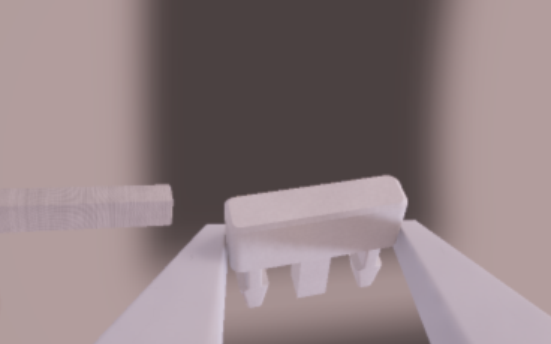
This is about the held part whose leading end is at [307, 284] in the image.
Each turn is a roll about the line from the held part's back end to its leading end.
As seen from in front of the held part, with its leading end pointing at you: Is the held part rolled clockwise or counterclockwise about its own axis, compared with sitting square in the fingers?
Clockwise
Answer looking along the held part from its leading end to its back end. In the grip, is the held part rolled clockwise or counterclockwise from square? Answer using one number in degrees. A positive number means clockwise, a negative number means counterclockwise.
10
